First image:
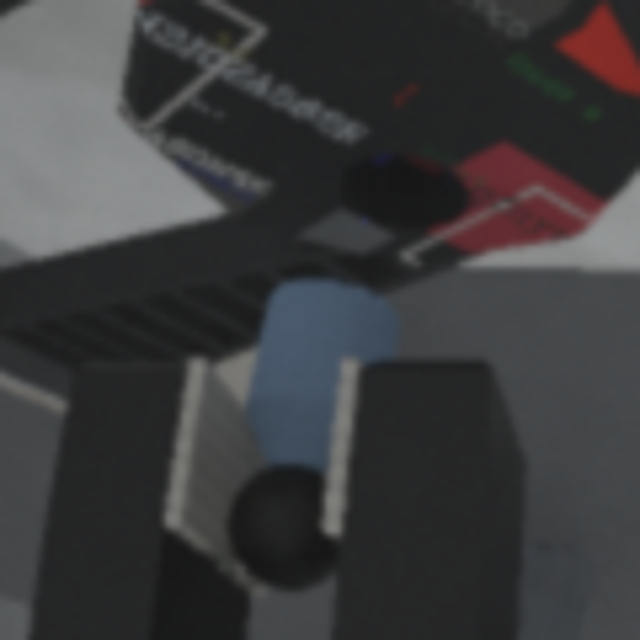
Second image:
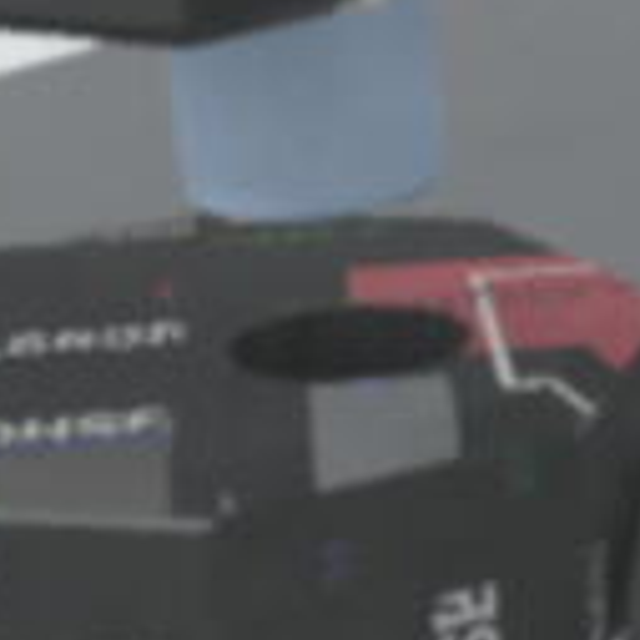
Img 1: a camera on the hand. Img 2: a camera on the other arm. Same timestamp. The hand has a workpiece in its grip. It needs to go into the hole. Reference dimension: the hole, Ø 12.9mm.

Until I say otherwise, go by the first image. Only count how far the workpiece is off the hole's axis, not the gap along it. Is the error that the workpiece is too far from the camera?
Yes

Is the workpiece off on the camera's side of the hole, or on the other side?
the other side

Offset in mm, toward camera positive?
-5.1 mm

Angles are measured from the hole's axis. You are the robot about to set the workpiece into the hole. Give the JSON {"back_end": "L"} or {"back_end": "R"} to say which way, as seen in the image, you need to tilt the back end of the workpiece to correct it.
{"back_end": "R"}

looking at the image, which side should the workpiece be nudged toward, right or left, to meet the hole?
right

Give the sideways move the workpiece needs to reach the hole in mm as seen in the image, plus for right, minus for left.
+4.5 mm
